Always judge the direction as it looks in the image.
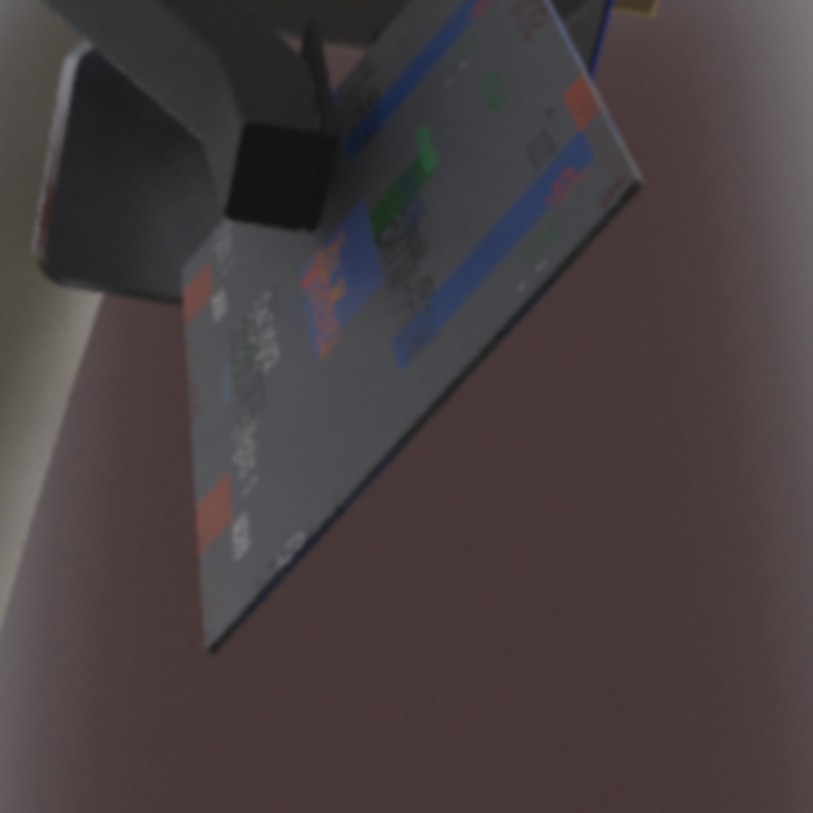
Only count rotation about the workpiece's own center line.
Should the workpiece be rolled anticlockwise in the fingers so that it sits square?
yes
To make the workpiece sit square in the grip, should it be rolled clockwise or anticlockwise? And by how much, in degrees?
anticlockwise, 28°
